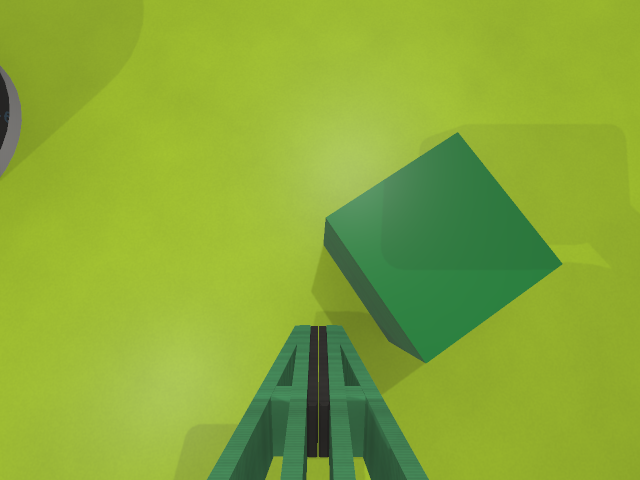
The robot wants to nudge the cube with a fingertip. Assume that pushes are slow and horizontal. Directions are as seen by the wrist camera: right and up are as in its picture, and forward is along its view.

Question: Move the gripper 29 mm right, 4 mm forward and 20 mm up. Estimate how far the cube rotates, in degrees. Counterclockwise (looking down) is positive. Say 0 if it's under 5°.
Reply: 19
